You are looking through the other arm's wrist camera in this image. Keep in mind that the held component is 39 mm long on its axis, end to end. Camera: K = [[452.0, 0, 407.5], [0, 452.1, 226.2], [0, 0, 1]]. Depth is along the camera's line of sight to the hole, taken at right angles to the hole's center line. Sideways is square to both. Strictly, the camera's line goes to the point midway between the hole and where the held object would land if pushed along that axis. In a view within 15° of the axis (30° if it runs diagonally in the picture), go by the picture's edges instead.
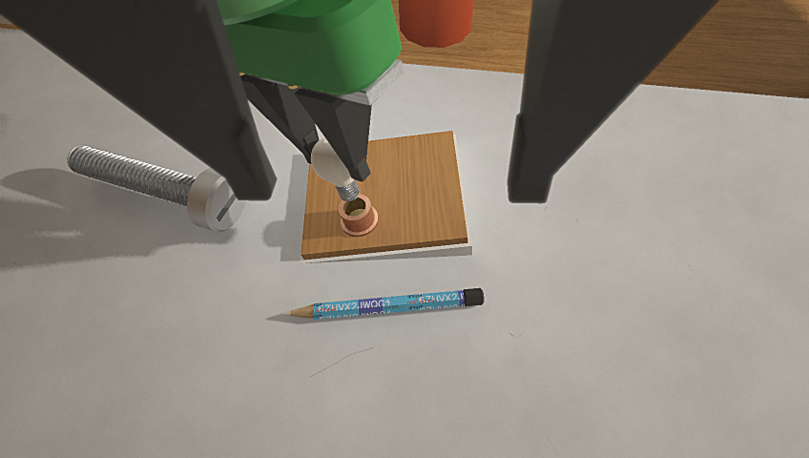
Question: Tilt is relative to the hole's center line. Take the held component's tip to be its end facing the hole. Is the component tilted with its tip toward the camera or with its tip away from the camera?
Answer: It's tilted 9° with its tip toward the camera.

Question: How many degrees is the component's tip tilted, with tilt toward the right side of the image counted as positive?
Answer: 2°

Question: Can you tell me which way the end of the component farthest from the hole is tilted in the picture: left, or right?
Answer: Left

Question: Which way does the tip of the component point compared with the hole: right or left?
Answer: Right
